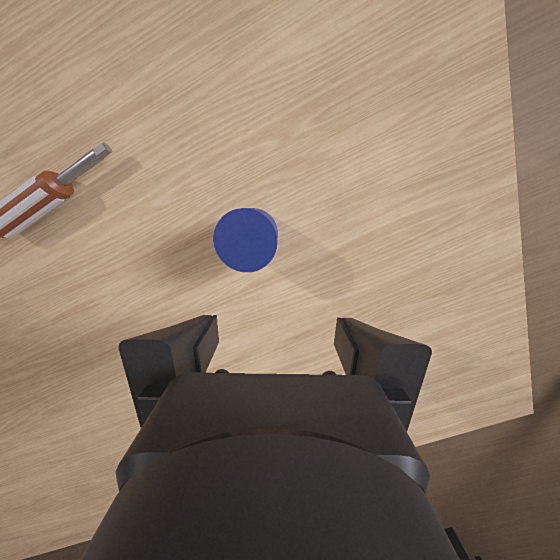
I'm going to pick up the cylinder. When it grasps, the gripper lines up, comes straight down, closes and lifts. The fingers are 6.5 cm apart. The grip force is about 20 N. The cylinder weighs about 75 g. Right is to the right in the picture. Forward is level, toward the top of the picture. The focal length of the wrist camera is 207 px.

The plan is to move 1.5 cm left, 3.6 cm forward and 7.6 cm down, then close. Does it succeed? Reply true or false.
true

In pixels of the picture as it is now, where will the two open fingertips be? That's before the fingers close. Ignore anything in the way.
(221, 242) and (298, 243)

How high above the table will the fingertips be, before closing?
2.1 cm

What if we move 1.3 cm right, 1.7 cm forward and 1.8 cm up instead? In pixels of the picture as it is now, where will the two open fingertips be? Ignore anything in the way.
(231, 318) and (376, 320)

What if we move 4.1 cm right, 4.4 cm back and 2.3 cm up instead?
(292, 427) and (416, 429)

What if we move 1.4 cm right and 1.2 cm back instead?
(243, 346) and (356, 348)

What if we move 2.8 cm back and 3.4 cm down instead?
(234, 335) and (320, 337)

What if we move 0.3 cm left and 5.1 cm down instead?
(232, 293) and (314, 294)

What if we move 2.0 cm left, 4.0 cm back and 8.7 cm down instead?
(226, 316) and (290, 317)

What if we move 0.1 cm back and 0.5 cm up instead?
(215, 336) and (337, 338)

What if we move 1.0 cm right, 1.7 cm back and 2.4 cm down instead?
(244, 331) and (338, 332)
